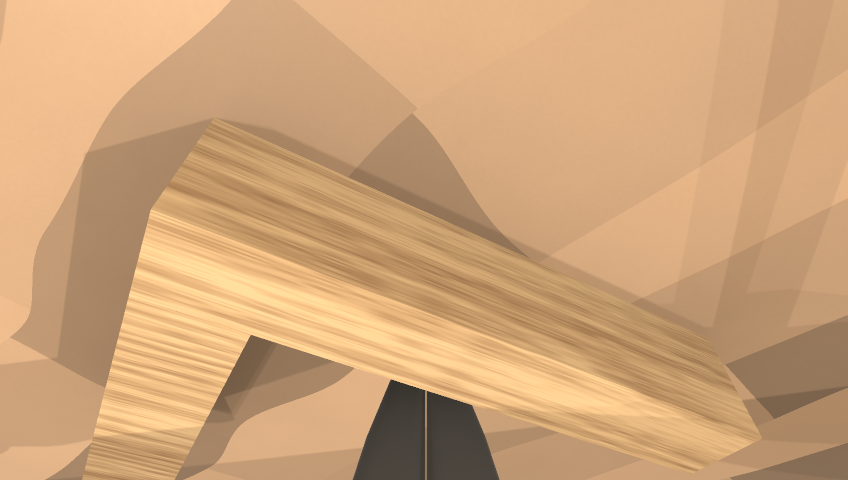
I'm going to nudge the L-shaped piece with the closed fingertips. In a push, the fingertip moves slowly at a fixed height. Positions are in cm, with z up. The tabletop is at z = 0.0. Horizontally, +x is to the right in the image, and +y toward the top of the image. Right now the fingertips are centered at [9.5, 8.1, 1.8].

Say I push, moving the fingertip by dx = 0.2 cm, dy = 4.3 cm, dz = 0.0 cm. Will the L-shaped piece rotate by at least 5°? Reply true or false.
true

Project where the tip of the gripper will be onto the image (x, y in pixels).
[438, 233]

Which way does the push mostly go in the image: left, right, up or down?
up

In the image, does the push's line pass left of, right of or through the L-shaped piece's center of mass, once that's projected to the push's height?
Right of it
